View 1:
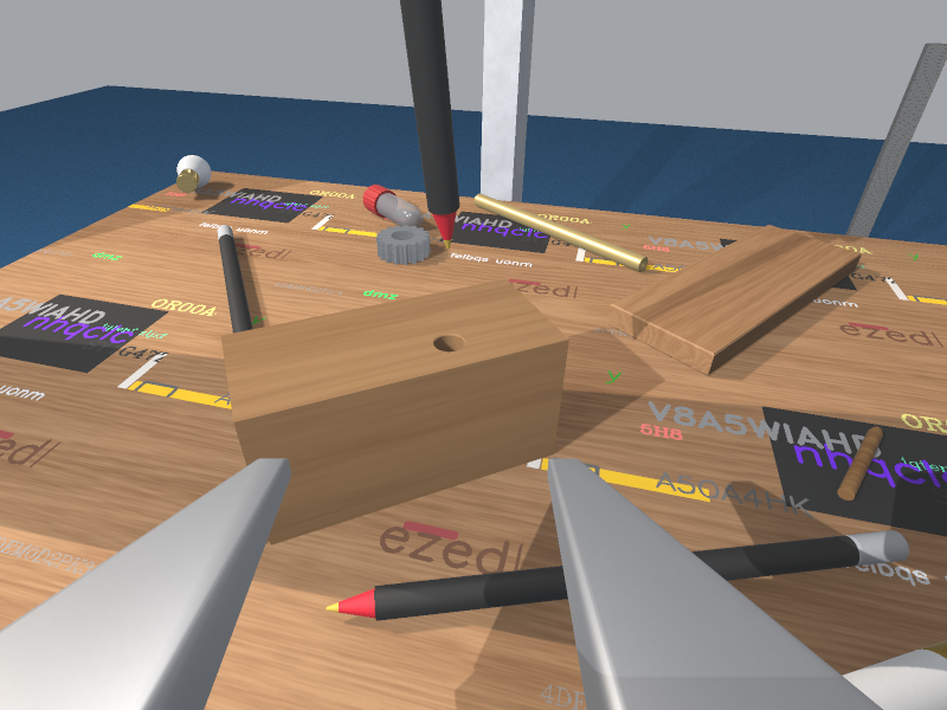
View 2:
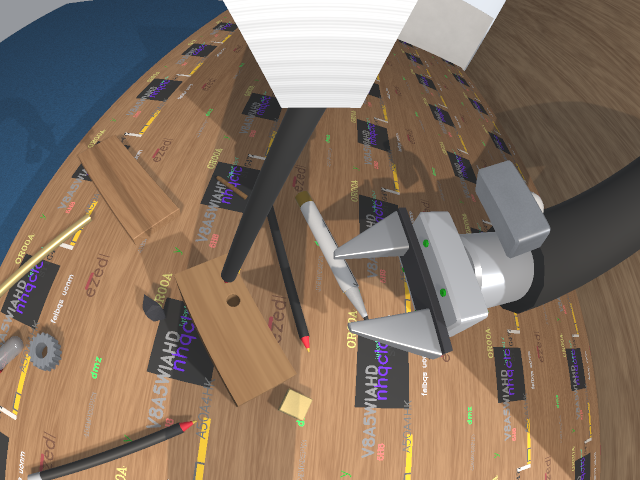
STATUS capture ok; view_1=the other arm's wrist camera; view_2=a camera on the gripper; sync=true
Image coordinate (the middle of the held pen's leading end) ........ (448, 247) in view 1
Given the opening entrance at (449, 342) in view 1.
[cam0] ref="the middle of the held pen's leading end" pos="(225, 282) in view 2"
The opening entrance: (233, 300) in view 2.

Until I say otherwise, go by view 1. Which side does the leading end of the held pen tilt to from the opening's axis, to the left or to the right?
Right
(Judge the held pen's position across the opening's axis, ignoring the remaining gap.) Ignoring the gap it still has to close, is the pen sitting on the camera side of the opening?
No
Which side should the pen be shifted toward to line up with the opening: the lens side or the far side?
the lens side
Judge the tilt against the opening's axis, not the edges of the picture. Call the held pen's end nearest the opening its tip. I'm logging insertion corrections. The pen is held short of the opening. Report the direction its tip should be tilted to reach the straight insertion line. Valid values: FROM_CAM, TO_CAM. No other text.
TO_CAM
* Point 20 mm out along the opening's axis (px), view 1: (448, 276)
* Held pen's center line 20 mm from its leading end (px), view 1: (440, 173)
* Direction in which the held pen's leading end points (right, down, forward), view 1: [0.07, 0.73, 0.68]
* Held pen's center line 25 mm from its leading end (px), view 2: (233, 264)
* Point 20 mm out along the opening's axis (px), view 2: (233, 286)
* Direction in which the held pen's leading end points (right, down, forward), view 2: [-0.40, 0.45, 0.80]
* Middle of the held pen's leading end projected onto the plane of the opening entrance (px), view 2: (225, 300)
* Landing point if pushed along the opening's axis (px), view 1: (449, 333)
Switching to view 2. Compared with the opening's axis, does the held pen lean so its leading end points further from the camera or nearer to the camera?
Further
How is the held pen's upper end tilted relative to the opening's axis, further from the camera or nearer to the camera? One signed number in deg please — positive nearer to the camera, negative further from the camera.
4
